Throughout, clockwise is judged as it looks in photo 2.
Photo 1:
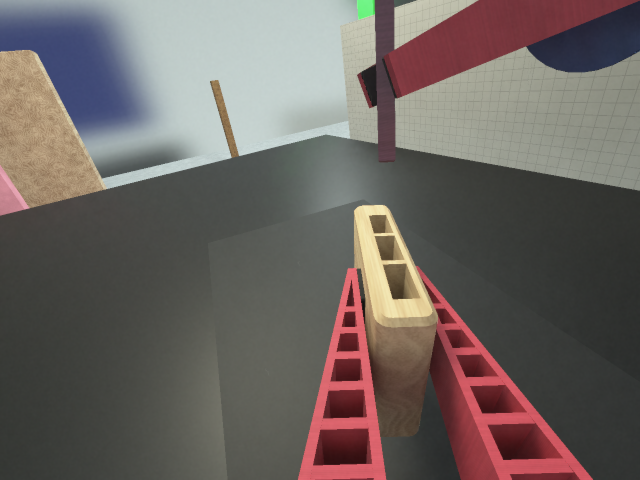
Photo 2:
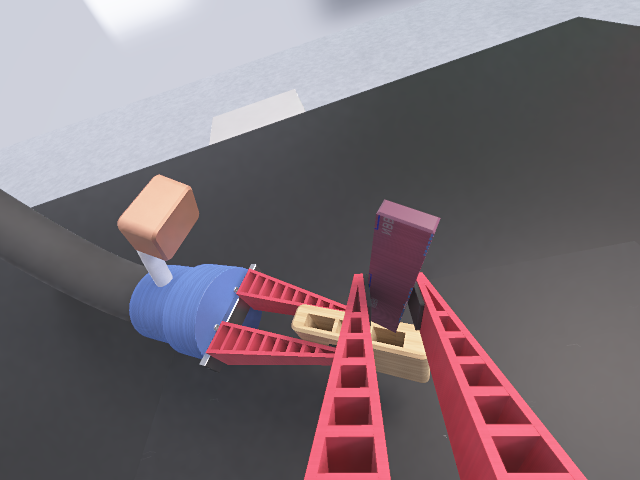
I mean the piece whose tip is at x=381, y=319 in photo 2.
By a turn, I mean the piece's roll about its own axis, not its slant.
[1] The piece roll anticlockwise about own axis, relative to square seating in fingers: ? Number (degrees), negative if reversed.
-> -28
